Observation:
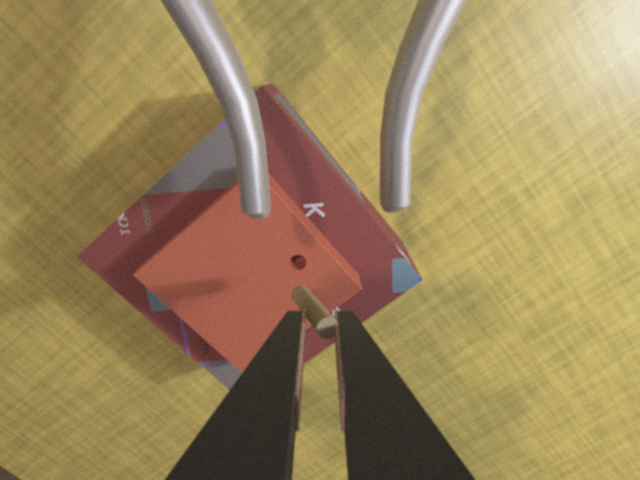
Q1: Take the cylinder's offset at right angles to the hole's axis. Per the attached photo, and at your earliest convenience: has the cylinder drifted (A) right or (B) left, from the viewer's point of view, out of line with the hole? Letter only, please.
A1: A

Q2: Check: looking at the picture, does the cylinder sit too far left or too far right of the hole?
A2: Too far right

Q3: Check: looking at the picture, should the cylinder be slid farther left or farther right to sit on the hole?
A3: Farther left

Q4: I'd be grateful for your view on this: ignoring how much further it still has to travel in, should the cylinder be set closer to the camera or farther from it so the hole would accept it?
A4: closer

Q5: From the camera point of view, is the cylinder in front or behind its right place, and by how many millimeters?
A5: Behind, 0.7 mm

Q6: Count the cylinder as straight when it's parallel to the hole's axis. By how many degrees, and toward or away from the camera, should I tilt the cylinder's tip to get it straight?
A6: 13 degrees, toward the camera.

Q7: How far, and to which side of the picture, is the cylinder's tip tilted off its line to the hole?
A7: 13° to the left

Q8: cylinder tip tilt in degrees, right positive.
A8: -13
